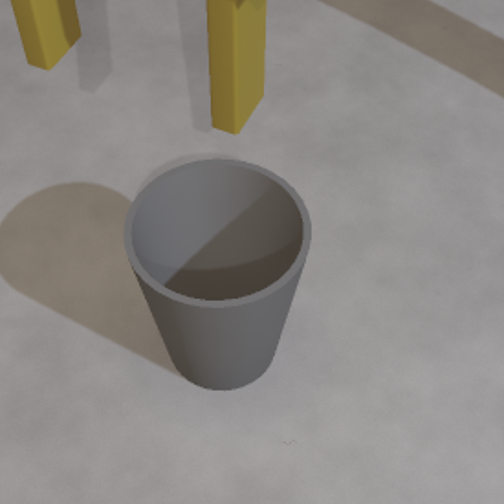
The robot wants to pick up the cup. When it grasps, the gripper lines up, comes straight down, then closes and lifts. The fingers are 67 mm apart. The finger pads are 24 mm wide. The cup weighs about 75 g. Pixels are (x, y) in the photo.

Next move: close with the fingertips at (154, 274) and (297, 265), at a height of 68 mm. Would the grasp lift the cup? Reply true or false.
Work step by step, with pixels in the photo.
Way in: a finger hits the cup at (127, 256).
Answer: false
